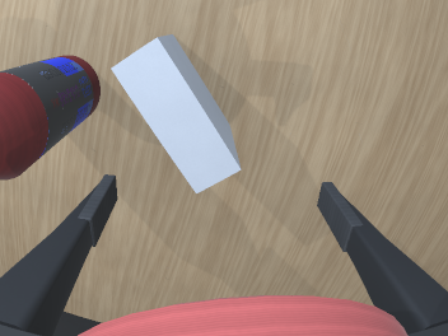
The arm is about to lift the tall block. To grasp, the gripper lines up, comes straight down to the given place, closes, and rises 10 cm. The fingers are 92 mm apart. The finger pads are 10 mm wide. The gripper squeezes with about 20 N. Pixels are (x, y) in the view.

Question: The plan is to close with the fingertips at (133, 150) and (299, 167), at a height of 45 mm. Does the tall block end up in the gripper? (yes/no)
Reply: no
